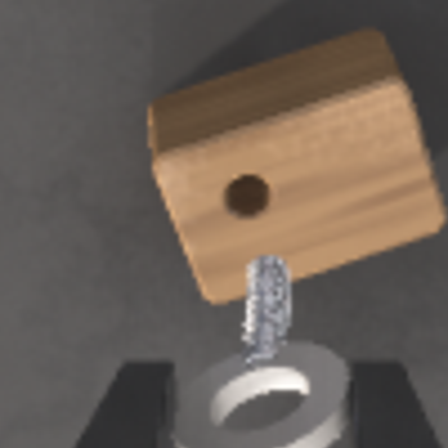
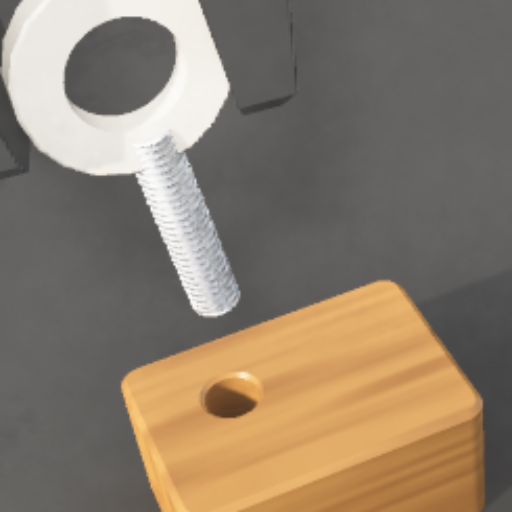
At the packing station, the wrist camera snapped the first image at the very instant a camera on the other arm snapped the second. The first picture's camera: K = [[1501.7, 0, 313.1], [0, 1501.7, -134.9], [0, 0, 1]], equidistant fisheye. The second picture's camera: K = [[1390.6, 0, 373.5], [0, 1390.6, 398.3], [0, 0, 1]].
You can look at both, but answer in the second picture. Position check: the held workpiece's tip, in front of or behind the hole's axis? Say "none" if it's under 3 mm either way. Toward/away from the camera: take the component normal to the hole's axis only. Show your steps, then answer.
The second picture: tip at (216, 300), hole at (231, 394)
The first picture: tip at (268, 271), hole at (248, 196)
Let g be the gap along the axis, d the offset away from the second picture's camera, and s the offset to the right in the second picture
s ≈ 0.6 mm
In the second picture it looks 9.4 mm out along the axis: 0.7 g + 0.72 d = 9.4
In the first picture it looks 9.3 mm out along the axis: 0.49 g - 0.87 d + 0.06 s = 9.3
Solving: g = 15.4 mm, d = -2.0 mm
Final answer: none
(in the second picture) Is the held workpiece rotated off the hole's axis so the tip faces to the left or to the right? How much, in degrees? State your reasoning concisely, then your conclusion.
Tip at (216, 300)
30 mm back along its center line: (112, 47)
If it were straight, that would be at (160, 38)
The difference has a component of 48.7 px to the left
At about 12.03 px/mm, that's 48.7 / 12.03 = 4.0 mm
Its back end leans asin(4.0 / 30) = 8° that way, so its tip points to the right
Final answer: 8° right
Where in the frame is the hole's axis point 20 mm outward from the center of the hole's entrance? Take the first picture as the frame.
(266, 278)
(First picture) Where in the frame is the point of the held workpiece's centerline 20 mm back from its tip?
(264, 366)
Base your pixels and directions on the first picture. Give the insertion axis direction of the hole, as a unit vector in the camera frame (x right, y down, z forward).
[-0.14, -0.28, 0.95]
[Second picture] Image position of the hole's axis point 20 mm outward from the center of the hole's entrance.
(200, 255)
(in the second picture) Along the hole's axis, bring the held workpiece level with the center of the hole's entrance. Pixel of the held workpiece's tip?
(239, 406)
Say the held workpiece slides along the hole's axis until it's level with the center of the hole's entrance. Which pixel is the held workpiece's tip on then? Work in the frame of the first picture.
(255, 208)
